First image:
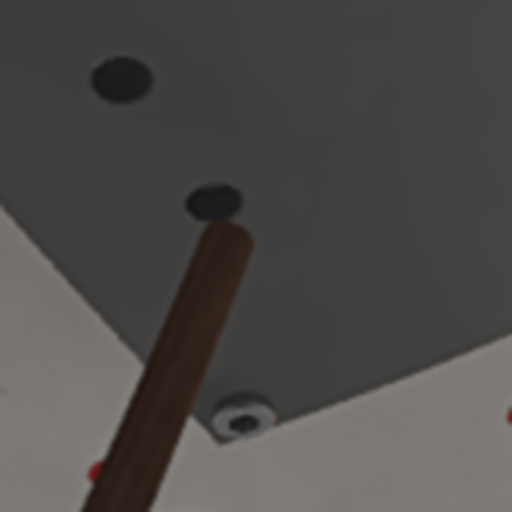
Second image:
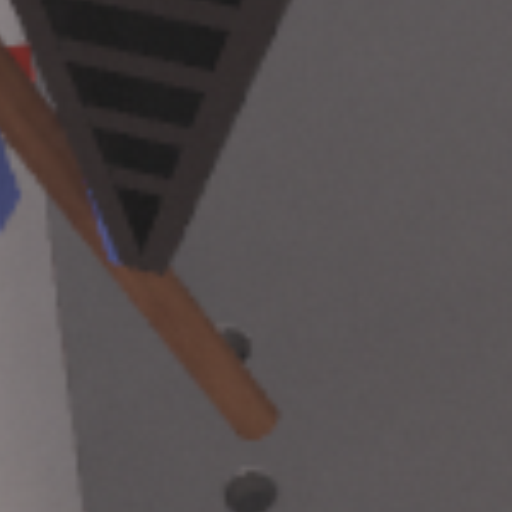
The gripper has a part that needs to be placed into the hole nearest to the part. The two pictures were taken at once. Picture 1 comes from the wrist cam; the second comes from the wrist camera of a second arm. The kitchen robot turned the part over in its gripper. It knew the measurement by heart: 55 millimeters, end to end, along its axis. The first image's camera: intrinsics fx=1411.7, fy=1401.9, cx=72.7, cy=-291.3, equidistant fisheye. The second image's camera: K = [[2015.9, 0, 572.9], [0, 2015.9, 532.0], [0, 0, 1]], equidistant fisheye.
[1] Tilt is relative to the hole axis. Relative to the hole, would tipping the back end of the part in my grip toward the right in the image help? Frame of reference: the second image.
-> Yes
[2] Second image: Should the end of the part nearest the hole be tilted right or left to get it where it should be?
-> left
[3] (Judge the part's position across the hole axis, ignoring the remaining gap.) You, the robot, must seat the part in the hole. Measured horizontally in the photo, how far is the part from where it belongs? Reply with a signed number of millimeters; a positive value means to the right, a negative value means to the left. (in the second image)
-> +2 mm
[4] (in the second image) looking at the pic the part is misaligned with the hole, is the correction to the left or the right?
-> to the left
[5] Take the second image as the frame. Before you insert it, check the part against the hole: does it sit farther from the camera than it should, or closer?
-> Farther
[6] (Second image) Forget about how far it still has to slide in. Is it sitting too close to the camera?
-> No
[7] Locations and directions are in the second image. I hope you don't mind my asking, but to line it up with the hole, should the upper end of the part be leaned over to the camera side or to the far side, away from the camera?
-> Camera side
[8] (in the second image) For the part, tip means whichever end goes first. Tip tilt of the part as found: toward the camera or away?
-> As found, the tip is tilted 11° toward the camera.
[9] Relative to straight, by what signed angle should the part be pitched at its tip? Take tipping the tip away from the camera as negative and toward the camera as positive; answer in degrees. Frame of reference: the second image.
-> -11°
